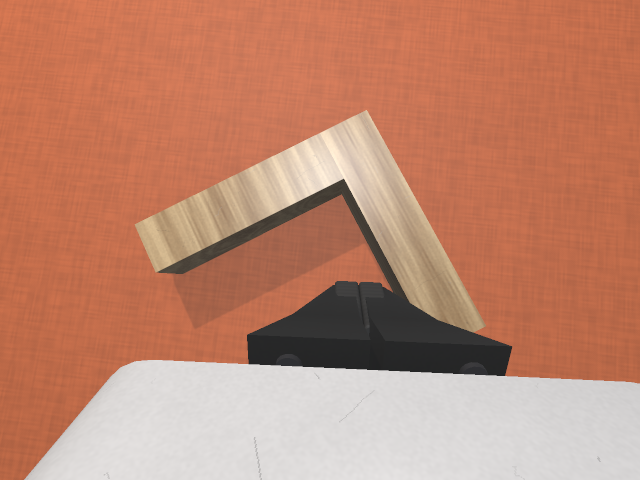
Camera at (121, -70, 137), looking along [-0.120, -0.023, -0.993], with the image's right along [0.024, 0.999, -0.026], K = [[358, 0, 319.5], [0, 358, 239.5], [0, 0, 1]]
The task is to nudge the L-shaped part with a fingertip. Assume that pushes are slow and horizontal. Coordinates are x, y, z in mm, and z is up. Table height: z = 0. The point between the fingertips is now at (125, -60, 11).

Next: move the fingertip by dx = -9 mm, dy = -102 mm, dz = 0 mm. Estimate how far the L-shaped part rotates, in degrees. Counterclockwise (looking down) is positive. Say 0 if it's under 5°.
0
